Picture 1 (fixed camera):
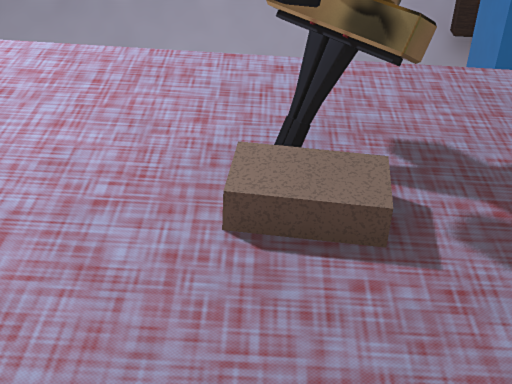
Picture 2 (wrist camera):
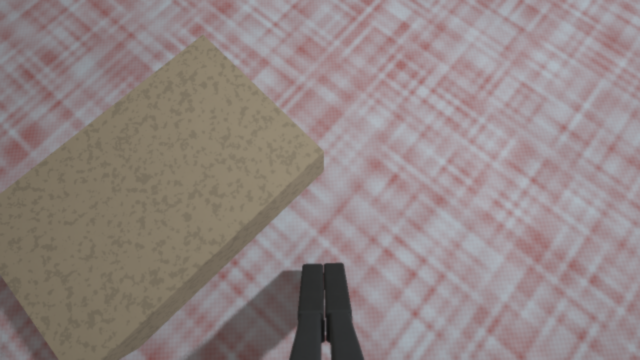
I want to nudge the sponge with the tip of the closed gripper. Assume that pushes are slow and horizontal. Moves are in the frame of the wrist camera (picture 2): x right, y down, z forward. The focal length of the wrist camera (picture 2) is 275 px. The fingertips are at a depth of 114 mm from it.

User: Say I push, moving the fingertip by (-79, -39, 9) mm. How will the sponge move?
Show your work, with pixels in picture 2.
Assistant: The push goes from (323, 276) to (148, 182).
In picture 2, it goes mostly left.
The center of mass is at (170, 192). Projected to the push's height, it's at (181, 196).
The push's line passes through the center of mass.
Pushing left, through the center of mass, slides it with almost no turn.
Answer: It slides along with almost no turn.
